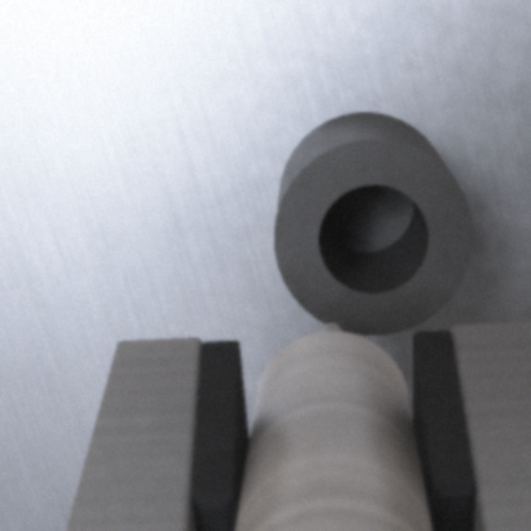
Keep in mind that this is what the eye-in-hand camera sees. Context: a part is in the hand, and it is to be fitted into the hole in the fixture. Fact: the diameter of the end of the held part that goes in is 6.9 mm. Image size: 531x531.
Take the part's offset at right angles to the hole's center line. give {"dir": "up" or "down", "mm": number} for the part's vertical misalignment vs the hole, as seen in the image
{"dir": "down", "mm": 6.1}
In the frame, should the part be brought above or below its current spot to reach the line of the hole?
Above
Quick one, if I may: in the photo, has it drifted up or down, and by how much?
Down, 6.1 mm
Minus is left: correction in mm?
3.7 mm
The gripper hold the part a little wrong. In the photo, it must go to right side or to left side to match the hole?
Right side
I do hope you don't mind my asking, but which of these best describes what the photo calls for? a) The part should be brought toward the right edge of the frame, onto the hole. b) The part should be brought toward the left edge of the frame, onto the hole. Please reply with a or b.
a
